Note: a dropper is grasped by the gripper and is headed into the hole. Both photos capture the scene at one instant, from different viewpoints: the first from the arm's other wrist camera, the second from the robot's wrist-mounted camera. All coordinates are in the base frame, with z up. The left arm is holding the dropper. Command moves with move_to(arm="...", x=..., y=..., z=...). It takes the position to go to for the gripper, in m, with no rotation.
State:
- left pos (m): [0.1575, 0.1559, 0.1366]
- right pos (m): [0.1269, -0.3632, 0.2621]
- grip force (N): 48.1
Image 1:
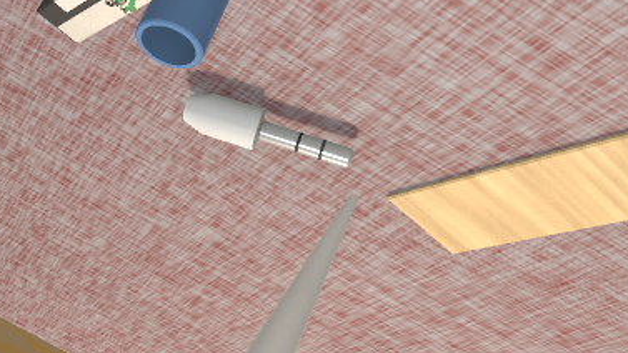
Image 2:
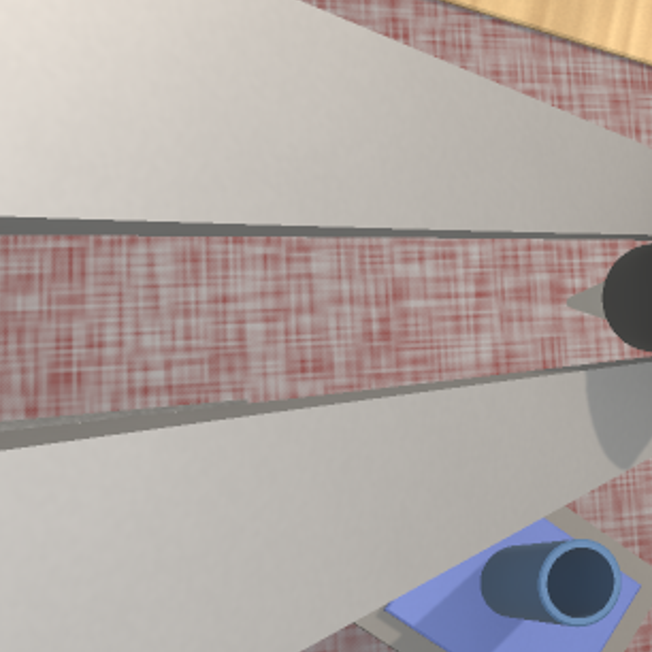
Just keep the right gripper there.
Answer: move_to(arm="right", x=0.1269, y=-0.3632, z=0.2621)
